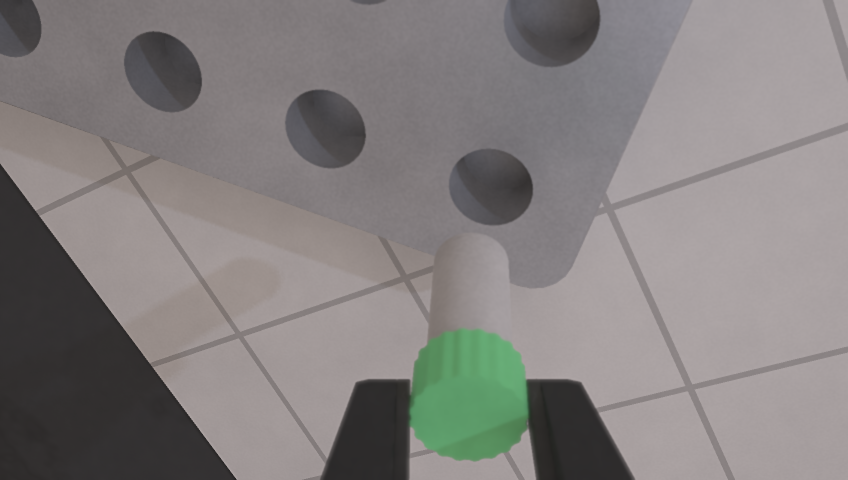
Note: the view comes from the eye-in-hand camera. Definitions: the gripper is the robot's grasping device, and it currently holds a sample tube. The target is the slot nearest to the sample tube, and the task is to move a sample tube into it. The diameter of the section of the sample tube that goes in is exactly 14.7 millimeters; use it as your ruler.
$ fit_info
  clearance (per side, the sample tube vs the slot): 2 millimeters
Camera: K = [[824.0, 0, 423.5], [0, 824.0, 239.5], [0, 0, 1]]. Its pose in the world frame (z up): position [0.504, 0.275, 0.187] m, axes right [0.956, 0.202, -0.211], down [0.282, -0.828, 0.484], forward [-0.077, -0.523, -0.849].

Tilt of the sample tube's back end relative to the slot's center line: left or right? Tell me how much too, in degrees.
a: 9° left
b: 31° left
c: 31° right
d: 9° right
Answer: d
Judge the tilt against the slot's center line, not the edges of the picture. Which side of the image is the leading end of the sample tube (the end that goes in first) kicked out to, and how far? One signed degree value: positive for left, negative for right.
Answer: 9°
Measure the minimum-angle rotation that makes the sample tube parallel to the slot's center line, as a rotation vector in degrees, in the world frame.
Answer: [-1, -9, 0]
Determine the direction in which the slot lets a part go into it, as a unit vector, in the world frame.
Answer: [0.00, 0.00, -1.00]
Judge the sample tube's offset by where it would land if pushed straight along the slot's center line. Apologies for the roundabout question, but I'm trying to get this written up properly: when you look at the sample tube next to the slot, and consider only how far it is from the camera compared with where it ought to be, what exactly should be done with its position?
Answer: Move it closer to the camera
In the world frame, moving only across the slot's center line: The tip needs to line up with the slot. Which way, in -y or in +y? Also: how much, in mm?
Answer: +y, 5.0 mm
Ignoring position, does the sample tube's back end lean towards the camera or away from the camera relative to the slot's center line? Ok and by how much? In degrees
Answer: Away, 1°
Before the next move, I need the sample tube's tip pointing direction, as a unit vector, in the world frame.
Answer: [-0.16, 0.02, -0.99]
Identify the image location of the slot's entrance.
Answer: (490, 188)
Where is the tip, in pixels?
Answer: (471, 261)
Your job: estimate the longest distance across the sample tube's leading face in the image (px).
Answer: 67 px
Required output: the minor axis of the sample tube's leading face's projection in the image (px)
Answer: 55 px
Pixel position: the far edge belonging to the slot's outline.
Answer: (479, 223)
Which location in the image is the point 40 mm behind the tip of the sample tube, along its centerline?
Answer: (468, 403)
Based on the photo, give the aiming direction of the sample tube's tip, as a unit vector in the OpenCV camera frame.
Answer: [0.06, -0.54, 0.84]
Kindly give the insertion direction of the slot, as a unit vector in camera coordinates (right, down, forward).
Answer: [0.21, -0.48, 0.85]
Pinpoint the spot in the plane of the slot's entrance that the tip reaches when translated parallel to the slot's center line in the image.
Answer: (488, 208)
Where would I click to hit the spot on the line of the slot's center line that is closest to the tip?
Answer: (473, 239)
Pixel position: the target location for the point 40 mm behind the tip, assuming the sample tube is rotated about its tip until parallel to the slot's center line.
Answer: (429, 389)
